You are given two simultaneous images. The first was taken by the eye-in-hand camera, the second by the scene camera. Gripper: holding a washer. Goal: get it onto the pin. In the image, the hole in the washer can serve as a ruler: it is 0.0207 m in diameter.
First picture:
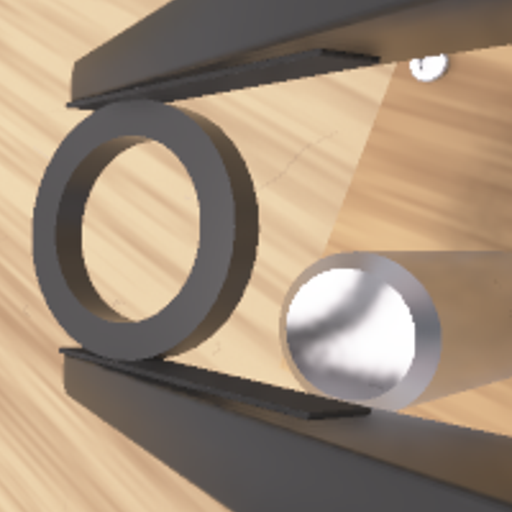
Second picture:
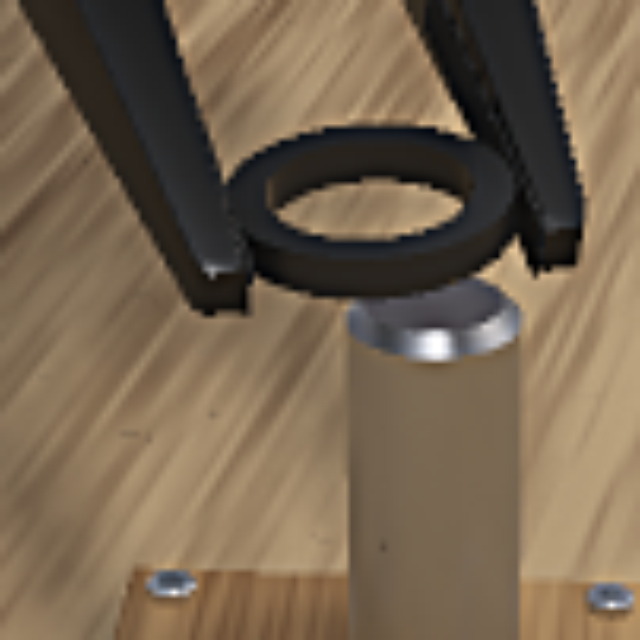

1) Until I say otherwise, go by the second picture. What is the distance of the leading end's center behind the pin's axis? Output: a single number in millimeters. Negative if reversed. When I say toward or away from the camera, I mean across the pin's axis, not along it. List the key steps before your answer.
The second picture: leading end at [371, 229], pin at [434, 301]
The first picture: leading end at [148, 231], pin at [347, 334]
Let g be the gap along the axis, d the offset away from the second picture's camera, and s the offset to the right in the second picture
s ≈ -6.4 mm
In the second picture it looks 7.0 mm out along the axis: 0.9 g + 0.44 d = 7.0
In the first picture it looks 18.4 mm out along the axis: 0.43 g - 0.78 d + 0.45 s = 18.4
Solving: g = 16.6 mm, d = -18.1 mm
Answer: -18.1

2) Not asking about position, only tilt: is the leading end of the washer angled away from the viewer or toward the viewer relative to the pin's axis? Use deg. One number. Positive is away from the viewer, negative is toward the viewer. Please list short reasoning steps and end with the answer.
Leading end at [371, 229]
10 mm back along its center line: [367, 139]
If it were straight, that would be at [370, 137]
The difference has a component of 2.5 px toward the viewer
At about 4.05 px/mm, that's 2.5 / 4.05 = 0.6 mm
Its rear end leans asin(0.6 / 10) = 3° that way, so its leading end points away from the viewer
Answer: 3

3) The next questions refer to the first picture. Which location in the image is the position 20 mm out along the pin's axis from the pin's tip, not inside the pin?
[255, 347]

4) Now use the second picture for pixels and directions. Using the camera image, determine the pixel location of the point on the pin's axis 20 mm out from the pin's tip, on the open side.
[433, 127]

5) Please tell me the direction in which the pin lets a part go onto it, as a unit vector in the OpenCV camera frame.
[0.00, 0.93, 0.37]

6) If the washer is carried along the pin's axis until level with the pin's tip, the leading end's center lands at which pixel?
[372, 380]

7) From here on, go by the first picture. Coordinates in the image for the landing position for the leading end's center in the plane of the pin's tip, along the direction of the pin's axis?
[228, 233]

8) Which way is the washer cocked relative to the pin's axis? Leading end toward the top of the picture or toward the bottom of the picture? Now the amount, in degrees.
Down, 3°

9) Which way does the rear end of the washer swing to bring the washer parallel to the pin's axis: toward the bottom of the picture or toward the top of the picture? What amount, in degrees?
Down, 3°
